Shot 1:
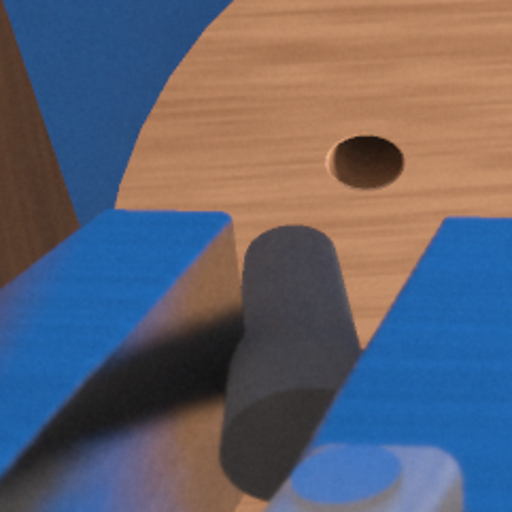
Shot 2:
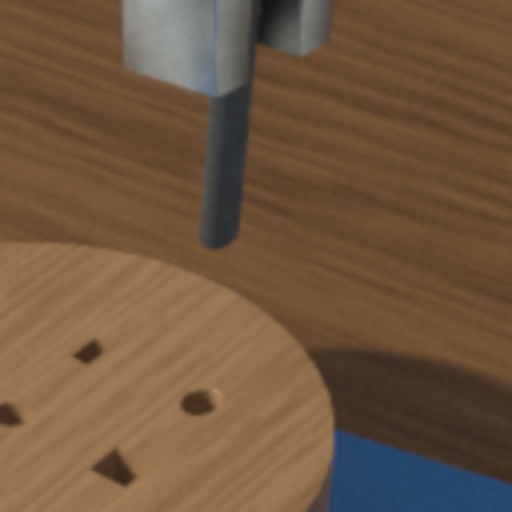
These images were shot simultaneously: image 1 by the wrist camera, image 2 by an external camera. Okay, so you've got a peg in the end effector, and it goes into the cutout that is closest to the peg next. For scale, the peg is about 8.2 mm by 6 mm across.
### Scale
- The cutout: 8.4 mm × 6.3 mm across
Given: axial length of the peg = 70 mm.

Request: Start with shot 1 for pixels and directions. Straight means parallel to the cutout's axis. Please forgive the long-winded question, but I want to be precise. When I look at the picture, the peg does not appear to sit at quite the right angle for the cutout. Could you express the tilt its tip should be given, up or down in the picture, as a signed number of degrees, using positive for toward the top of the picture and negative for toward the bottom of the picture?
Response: +10°
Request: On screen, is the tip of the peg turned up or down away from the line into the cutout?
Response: down
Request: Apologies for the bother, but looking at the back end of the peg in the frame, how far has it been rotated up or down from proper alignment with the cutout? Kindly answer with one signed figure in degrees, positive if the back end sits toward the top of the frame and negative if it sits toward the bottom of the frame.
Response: +10°
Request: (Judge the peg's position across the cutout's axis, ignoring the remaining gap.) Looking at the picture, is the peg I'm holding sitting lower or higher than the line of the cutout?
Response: higher
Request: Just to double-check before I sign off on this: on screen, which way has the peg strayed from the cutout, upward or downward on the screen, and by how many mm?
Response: Upward, 1.7 mm
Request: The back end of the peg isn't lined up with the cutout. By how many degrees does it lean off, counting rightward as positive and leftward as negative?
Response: +13°
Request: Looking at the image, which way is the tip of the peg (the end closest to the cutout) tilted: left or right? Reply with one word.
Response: left
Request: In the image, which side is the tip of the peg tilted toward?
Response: Left
